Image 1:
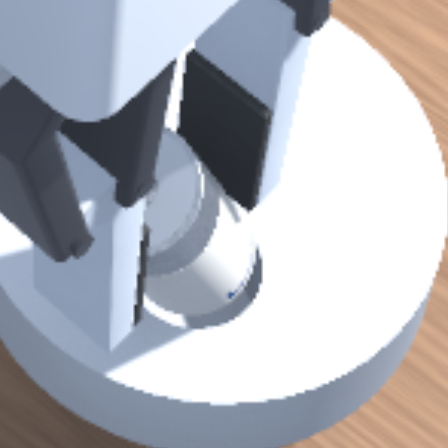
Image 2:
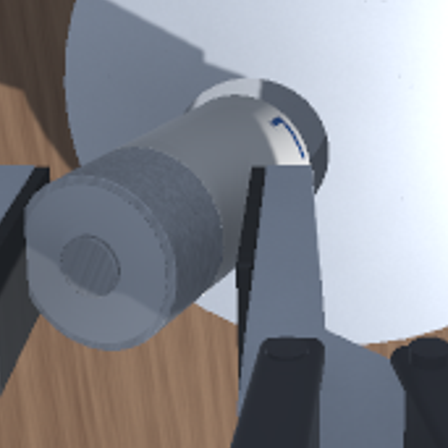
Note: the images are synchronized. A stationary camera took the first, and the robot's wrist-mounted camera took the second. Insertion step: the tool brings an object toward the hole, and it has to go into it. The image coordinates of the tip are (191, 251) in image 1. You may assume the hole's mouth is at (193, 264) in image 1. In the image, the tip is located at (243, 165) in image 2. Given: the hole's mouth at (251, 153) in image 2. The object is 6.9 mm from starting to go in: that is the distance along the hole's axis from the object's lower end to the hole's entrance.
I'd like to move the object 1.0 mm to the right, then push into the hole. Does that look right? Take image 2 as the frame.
No. Tilt the object's tail end 21° to the right, pivoting on its tip. Then make that move, and push it straight in.
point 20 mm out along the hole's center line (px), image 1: (199, 217)
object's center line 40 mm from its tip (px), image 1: (145, 201)
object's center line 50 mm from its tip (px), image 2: (92, 265)
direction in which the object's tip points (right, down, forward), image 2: [0.36, -0.22, 0.91]
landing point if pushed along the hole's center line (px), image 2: (245, 152)
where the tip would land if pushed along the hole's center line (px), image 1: (189, 267)
